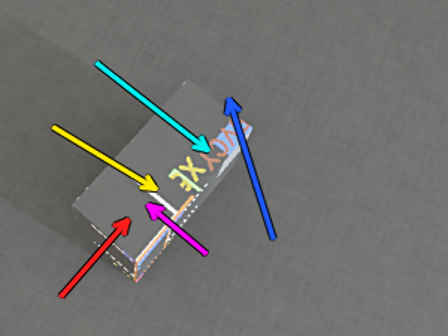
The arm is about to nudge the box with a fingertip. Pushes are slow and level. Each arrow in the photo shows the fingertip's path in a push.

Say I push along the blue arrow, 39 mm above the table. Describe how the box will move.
It slides, and turns counterclockwise by about 25° (seen from above).

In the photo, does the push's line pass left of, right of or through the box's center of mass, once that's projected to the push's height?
Right of it

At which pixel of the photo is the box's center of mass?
(161, 183)

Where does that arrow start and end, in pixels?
From (273, 237) to (229, 100)
